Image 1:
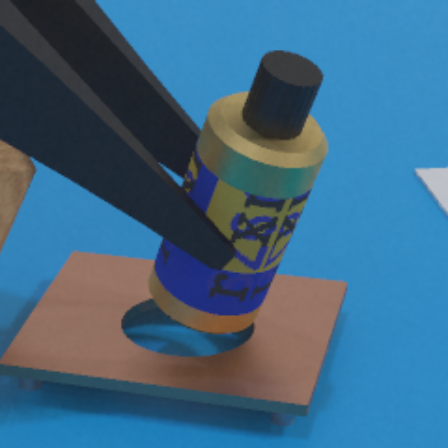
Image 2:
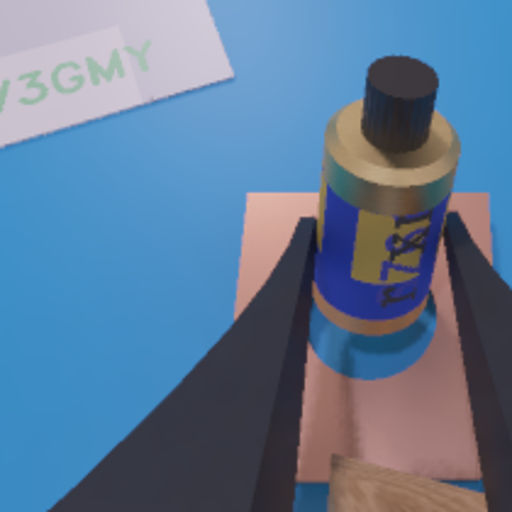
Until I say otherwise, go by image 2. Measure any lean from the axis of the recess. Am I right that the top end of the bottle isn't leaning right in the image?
No

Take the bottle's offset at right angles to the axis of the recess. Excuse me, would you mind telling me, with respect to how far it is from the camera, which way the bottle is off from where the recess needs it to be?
Too far from the camera

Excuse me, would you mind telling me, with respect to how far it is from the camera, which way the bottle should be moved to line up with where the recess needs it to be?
Nearer the camera

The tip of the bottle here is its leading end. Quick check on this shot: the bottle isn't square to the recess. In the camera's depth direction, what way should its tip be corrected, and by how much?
Away from the camera, 16.5°

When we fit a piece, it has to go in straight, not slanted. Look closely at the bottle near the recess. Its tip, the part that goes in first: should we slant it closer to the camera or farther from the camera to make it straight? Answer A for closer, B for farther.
B

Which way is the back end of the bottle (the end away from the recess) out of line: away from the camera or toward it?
Away from the camera
